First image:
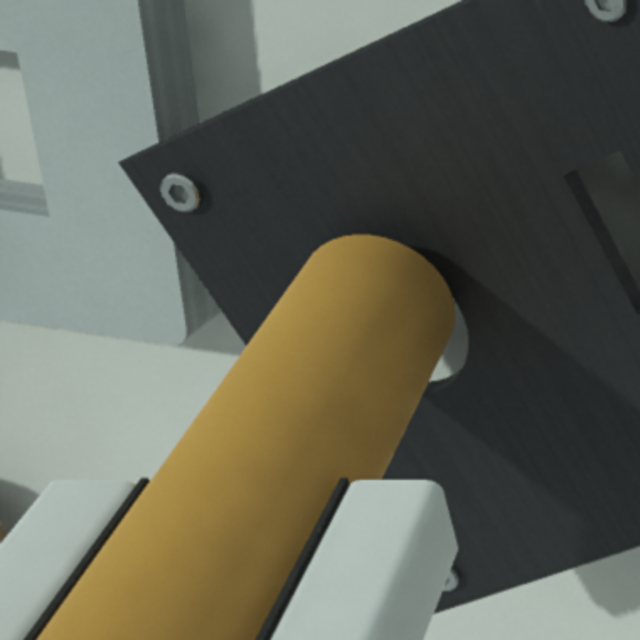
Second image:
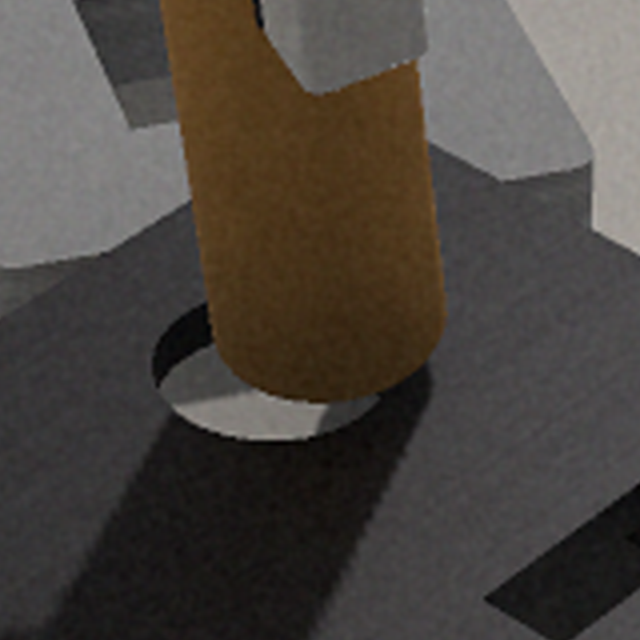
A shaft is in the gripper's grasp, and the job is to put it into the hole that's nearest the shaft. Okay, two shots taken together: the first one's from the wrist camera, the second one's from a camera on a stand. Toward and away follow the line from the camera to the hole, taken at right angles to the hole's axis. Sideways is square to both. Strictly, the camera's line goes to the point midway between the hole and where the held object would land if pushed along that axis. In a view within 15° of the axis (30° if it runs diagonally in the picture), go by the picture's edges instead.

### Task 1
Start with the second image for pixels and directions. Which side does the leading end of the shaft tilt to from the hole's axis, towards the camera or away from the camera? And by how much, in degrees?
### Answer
away, 7°

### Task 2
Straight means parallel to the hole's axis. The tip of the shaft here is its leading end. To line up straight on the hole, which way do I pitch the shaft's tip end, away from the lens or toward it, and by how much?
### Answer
Toward the lens, 7°

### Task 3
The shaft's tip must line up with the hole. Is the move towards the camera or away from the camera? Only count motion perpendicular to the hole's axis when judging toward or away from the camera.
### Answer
towards

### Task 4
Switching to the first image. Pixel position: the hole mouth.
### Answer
(394, 329)

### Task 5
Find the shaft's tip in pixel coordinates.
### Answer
(378, 302)

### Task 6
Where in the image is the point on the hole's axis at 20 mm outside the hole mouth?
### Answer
(320, 405)

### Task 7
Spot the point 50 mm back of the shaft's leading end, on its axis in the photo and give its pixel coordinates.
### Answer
(199, 605)

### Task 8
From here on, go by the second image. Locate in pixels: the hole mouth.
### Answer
(272, 363)

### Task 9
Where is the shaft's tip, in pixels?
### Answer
(329, 317)

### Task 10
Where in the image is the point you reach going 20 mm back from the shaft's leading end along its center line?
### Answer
(301, 114)

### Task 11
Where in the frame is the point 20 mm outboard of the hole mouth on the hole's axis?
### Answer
(269, 139)

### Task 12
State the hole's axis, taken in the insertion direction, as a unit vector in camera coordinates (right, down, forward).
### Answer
[0.02, 0.87, 0.50]

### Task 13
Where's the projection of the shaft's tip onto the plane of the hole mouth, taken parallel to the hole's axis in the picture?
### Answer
(329, 348)

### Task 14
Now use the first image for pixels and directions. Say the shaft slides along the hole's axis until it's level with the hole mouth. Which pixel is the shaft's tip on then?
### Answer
(388, 293)

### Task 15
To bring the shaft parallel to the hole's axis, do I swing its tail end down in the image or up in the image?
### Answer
up

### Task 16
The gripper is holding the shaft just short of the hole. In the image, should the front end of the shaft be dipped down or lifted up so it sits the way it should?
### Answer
down
